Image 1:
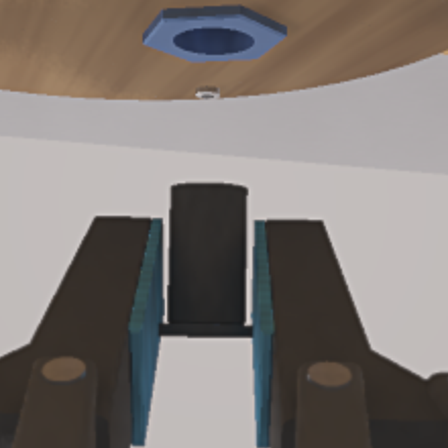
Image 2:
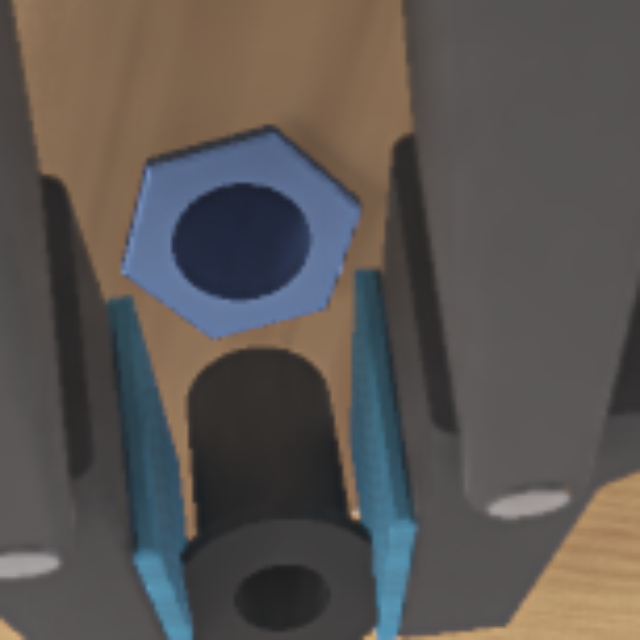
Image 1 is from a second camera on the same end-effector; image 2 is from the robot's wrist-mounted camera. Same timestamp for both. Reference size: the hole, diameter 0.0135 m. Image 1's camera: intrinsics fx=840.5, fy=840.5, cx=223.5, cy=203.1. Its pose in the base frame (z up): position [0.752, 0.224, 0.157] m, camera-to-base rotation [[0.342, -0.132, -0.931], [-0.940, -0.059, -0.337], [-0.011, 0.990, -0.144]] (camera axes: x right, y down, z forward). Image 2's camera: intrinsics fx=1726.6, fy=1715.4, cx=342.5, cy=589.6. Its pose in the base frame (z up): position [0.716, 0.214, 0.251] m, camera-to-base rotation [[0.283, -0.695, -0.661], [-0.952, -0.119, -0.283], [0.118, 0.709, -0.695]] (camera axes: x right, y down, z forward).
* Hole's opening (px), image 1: [213, 41]
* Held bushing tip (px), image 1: [209, 188]
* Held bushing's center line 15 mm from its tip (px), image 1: [207, 281]
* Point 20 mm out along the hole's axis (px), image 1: [212, 161]
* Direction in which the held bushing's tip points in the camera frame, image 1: [0.02, -0.99, 0.14]
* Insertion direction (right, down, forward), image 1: [0.01, -0.99, 0.14]
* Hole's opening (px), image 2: [241, 243]
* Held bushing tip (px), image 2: [258, 403]
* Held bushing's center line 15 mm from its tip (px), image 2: [273, 522]
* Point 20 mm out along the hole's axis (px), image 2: [259, 371]
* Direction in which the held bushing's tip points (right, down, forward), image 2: [-0.11, -0.71, 0.69]
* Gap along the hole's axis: 24.4 mm
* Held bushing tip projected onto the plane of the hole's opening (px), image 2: [237, 244]
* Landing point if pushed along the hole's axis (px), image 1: [211, 41]
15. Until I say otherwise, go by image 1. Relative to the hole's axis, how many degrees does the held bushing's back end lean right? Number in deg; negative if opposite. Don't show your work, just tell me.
0
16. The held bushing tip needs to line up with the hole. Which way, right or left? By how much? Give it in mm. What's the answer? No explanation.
0.4 mm right
